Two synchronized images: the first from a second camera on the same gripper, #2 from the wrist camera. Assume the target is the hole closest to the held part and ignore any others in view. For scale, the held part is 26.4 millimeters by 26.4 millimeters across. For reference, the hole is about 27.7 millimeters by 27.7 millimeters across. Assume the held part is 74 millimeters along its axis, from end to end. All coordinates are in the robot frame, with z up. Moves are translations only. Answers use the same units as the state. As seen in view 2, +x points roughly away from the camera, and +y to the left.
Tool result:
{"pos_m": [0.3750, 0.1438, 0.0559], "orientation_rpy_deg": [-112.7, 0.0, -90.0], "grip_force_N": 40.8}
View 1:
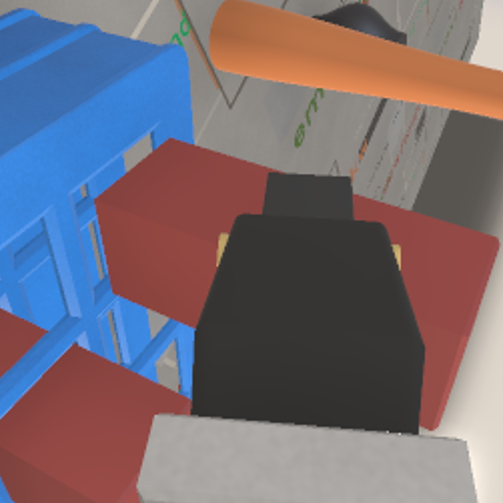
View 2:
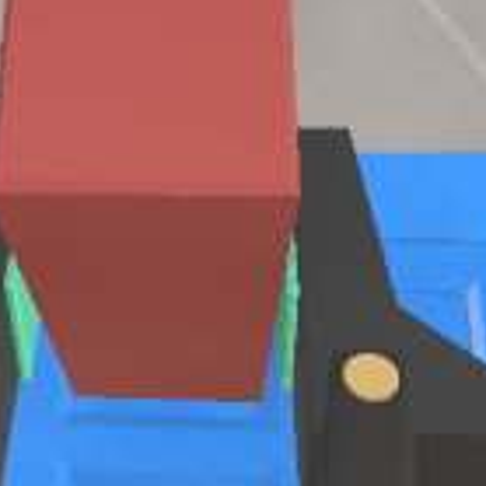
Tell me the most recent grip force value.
40.8 N
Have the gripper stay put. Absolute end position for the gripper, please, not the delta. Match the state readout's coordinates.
[0.3750, 0.1438, 0.0559]
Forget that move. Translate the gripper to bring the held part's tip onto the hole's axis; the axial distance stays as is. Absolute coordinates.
[0.3744, 0.1438, 0.0559]
